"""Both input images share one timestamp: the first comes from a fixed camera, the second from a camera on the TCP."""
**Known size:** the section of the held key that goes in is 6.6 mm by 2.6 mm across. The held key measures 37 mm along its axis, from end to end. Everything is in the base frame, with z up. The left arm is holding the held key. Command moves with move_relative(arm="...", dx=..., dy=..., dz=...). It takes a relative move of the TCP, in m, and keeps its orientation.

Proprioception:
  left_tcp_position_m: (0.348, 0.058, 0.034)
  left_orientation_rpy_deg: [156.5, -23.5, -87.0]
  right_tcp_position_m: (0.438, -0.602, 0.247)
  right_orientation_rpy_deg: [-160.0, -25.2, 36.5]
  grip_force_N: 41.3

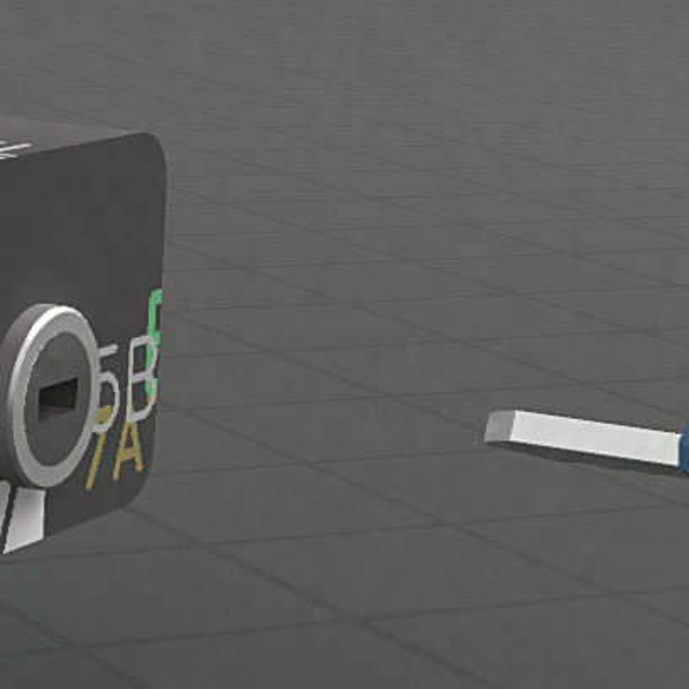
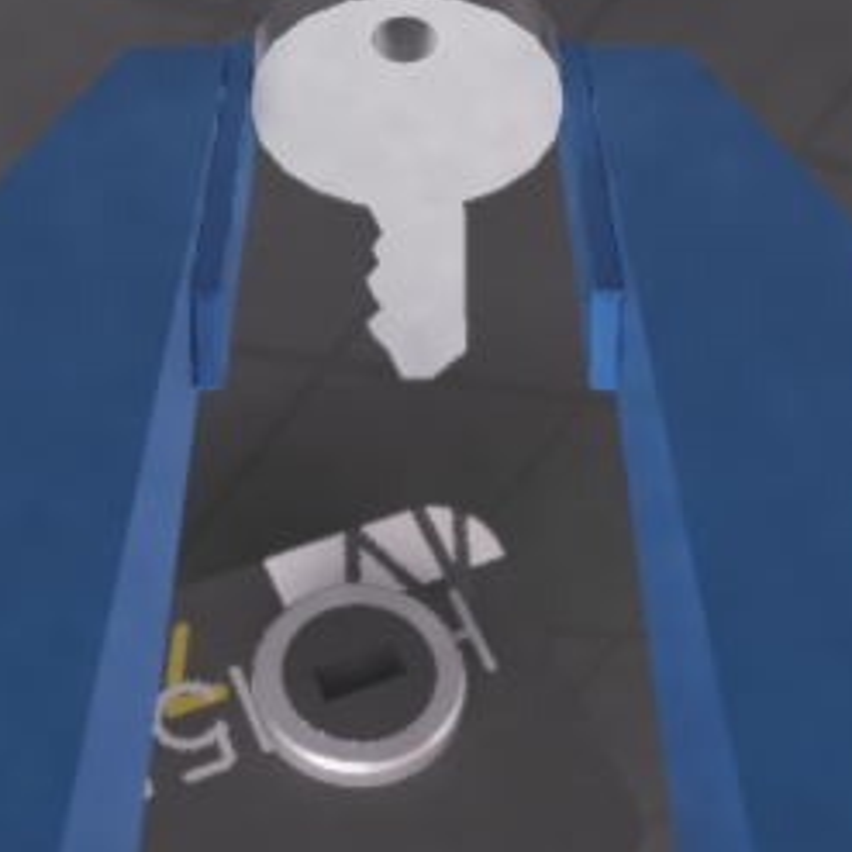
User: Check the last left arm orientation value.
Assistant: [156.5, -23.5, -87.0]
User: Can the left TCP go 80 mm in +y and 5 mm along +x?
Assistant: move_relative(arm="left", dx=0.005, dy=0.080, dz=0.000)
